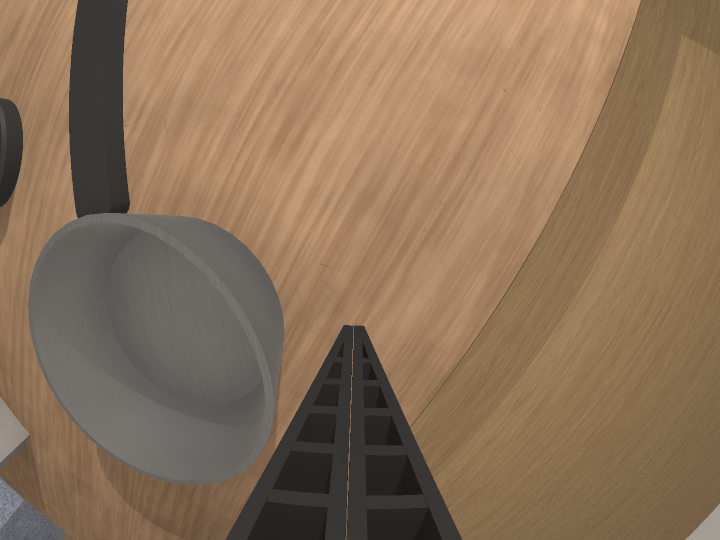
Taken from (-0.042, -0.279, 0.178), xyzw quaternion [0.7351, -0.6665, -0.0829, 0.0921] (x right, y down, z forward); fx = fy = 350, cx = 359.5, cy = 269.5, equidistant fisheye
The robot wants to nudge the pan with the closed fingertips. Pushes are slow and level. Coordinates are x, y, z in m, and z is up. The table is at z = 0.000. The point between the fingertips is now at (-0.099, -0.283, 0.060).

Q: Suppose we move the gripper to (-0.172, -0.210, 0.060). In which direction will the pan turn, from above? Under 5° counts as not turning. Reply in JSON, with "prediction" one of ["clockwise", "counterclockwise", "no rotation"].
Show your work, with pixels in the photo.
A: The push goes from (353, 340) to (194, 451).
In the photo, it goes mostly left.
The center of mass is at (162, 325). Projected to the push's height, it's at (127, 354).
The push's line passes below the center of mass.
Pushing left, below the center of mass, turns it clockwise.
Answer: {"prediction": "clockwise"}

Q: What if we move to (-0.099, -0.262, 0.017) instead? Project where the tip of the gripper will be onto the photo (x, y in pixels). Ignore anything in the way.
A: (313, 297)

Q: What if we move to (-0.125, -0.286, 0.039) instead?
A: (355, 372)

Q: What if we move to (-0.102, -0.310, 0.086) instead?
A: (437, 388)

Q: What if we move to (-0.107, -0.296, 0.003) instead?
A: (377, 310)

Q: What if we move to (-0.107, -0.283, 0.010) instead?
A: (355, 311)

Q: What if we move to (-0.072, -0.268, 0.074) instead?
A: (312, 277)

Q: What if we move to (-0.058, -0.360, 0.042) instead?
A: (541, 245)
